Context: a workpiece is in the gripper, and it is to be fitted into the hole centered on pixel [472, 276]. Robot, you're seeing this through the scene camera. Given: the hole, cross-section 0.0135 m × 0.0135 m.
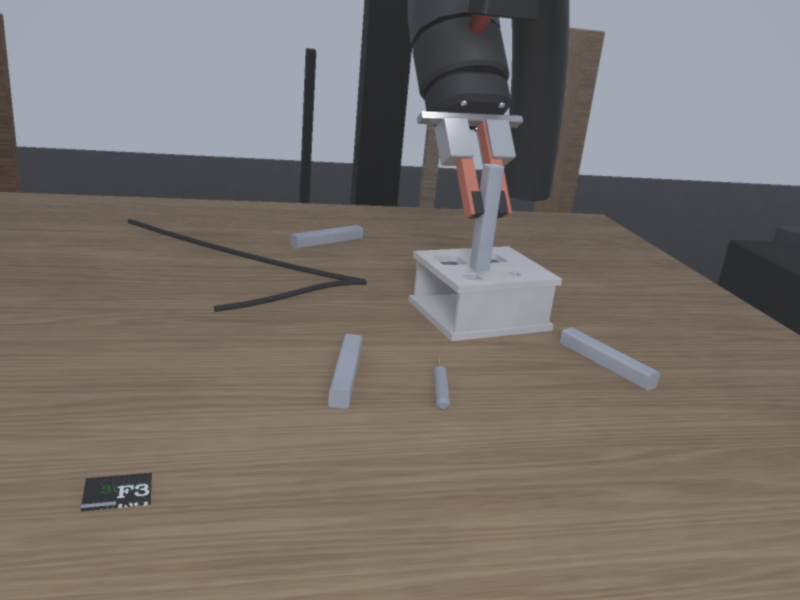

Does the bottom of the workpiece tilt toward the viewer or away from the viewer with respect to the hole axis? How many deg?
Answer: toward, 1°
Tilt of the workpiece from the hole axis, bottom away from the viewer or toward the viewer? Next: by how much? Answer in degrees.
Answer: toward, 1°
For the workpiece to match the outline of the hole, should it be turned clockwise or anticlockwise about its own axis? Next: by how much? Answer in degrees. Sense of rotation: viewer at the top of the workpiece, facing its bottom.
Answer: Can't tell exactly from this view: somewhere between 17° clockwise and 12° anticlockwise. A closer look or another angle would help.
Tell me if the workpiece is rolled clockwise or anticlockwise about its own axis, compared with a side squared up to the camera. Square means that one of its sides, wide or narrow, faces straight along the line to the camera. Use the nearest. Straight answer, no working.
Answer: anticlockwise
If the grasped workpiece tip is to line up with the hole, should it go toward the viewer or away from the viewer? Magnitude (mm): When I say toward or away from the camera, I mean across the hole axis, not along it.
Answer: Unclear from this view: probably between 22.0 mm toward and 12.0 mm toward. I'd look again from closer, or from another side.
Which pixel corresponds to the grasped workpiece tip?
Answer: [479, 268]
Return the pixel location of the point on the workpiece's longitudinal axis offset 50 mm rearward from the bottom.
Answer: [487, 208]
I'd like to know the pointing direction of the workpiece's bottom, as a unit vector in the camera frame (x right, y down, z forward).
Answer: [-0.09, 0.93, 0.36]
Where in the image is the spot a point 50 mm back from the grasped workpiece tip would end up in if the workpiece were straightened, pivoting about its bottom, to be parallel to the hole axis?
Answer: [487, 208]
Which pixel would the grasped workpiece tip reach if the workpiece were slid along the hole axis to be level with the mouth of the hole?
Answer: [478, 271]
